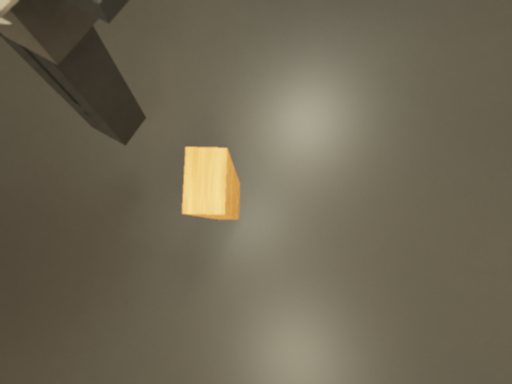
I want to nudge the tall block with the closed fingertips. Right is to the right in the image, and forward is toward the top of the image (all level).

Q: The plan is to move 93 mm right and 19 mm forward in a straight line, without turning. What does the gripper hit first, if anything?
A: Nothing
